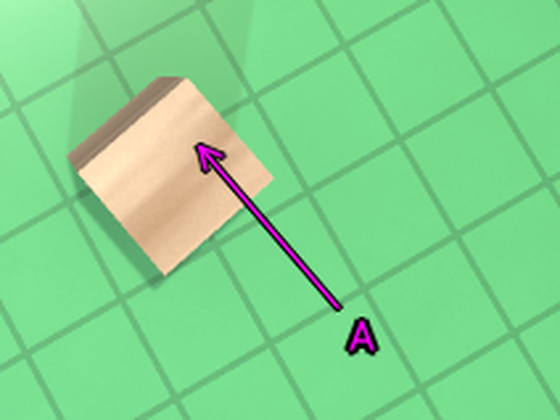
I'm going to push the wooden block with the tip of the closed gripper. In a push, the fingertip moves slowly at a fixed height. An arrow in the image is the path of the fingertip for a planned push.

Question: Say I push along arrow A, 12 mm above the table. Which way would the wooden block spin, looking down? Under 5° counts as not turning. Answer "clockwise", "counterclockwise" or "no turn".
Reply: counterclockwise
